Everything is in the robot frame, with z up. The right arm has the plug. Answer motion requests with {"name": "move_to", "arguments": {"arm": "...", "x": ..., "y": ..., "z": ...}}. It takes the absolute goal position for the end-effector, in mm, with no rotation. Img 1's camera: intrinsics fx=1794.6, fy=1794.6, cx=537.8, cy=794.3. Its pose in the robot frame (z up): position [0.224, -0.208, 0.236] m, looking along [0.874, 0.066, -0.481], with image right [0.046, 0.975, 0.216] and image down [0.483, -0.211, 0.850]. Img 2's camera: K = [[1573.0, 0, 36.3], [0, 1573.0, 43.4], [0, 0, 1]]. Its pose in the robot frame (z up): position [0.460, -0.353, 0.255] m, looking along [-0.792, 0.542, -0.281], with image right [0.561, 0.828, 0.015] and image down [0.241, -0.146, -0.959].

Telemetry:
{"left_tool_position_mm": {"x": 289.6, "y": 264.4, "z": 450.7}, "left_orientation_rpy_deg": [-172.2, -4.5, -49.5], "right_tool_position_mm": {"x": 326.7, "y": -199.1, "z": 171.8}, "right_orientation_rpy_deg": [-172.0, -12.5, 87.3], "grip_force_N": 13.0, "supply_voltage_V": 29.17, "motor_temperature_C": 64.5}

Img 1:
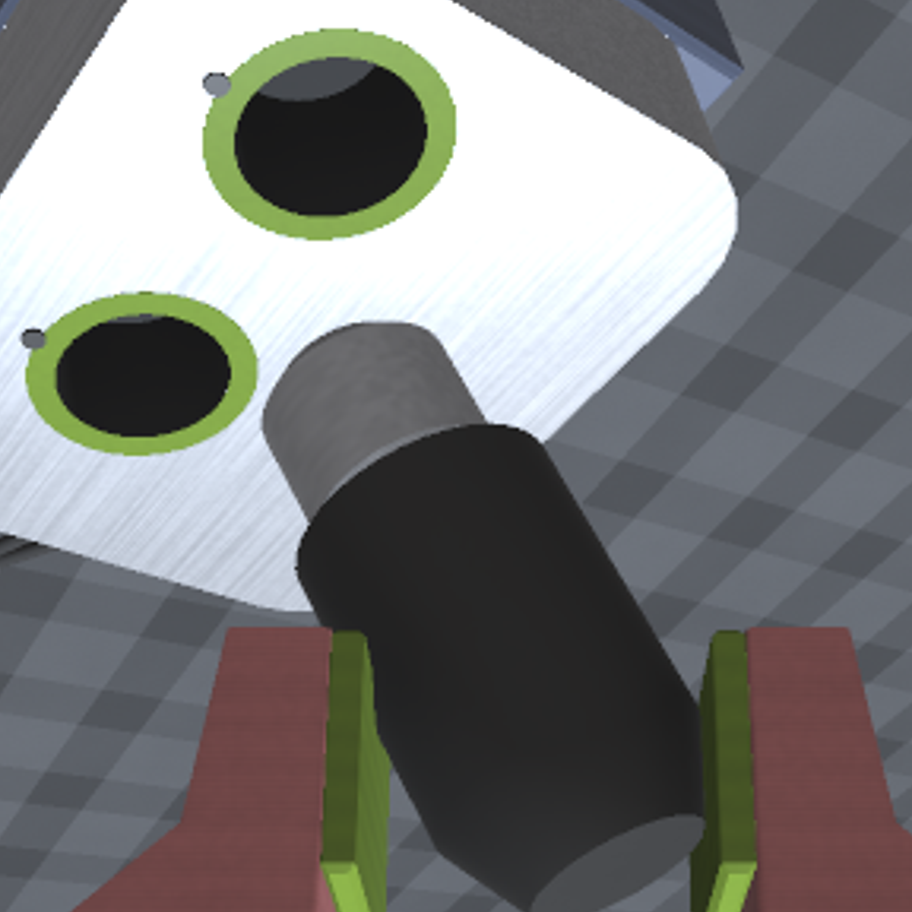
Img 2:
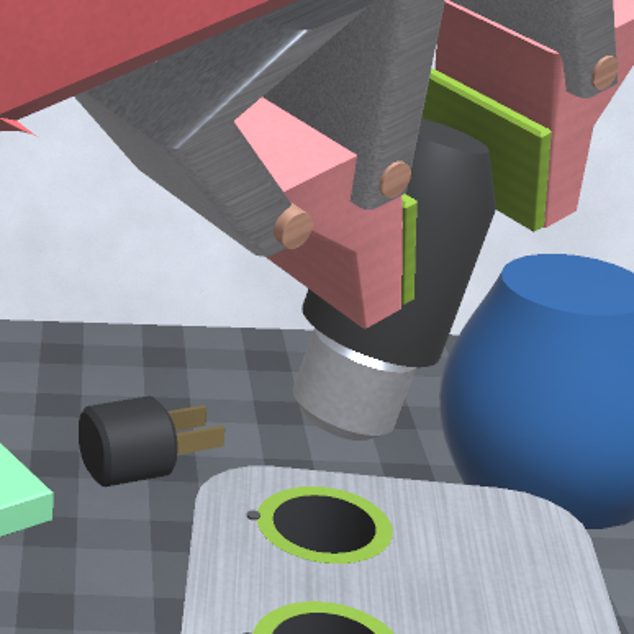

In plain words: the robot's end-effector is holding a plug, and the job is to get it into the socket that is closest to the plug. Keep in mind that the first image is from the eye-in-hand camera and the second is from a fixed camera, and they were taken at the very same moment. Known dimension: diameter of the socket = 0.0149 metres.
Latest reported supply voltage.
29.17 V
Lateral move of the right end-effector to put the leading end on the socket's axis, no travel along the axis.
{"name": "move_to", "arguments": {"arm": "right", "x": 322.7, "y": -196.1, "z": 171.8}}
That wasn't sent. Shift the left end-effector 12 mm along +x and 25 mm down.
{"name": "move_to", "arguments": {"arm": "left", "x": 301.6, "y": 264.4, "z": 425.7}}
